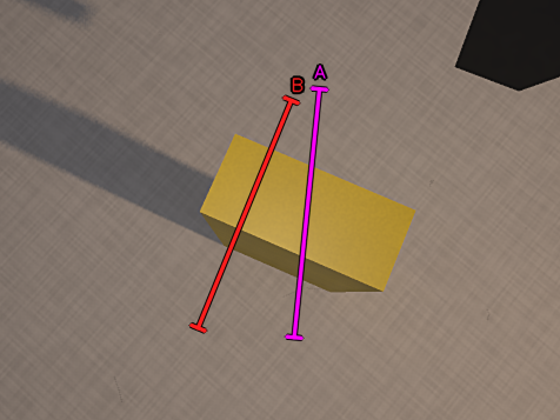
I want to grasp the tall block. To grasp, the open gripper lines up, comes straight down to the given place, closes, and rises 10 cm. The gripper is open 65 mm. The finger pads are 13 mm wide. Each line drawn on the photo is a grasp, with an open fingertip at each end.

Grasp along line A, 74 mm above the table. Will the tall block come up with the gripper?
Yes.
